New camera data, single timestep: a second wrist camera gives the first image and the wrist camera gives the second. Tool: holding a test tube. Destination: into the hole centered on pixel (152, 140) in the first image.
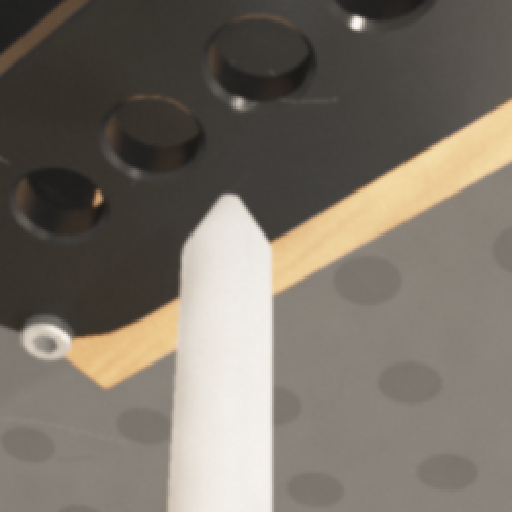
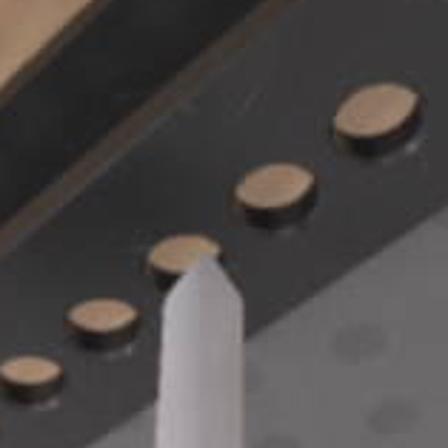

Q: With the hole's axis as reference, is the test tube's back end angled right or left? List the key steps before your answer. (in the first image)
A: Tip at (229, 202)
30 mm back along its center line: (221, 440)
If it were straight, that would be at (187, 437)
The difference has a component of 33.9 px right
At about 11.88 px/mm, that's 33.9 / 11.88 = 2.9 mm
Its back end leans asin(2.9 / 30) = 6° that way, so its tip points left
So: Right
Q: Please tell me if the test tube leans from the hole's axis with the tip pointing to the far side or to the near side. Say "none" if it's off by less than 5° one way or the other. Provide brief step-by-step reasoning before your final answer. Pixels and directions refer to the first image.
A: Tip at (229, 202)
30 mm back along its center line: (221, 440)
If it were straight, that would be at (187, 437)
The difference has a component of 2.7 px to the near side
At about 7.48 px/mm, that's 2.7 / 7.48 = 0.4 mm
Its back end leans asin(0.4 / 30) = 1° that way, so its tip points to the far side
So: none
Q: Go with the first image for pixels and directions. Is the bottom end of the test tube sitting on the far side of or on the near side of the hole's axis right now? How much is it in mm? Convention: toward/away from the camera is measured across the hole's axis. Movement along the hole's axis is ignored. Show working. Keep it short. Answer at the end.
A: The first image: tip at (229, 202), hole at (152, 140)
The second image: tip at (205, 260), hole at (276, 202)
Let g be the gap along the axis, d the offset away from the first image's camera, and s the offset to the right in the first image
s ≈ 8.7 mm
In the first image it looks 4.1 mm out along the axis: 0.64 g + 0.77 d - 0.04 s = 4.1
In the second image it looks 4.7 mm out along the axis: 0.65 g - 0.71 d - 0.26 s = 4.7
Solving: g = 8.9 mm, d = -1.6 mm
So: 1.6 mm to the near side
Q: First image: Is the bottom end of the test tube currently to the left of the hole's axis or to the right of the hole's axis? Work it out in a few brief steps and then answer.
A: Tip at (229, 202), hole at (152, 140)
Gap along the axis ≈ 8.9 mm
Pushed straight in, it lands at (239, 144)
Its miss has a component of 85.9 px right
Scale that way ≈ 9.83 px/mm
Offset = 85.9 / 9.83 = 8.7 mm
So: Right
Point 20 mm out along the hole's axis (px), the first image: (120, 276)
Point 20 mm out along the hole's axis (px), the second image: (297, 325)
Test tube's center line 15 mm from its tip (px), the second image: (201, 357)
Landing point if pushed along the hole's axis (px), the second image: (199, 208)
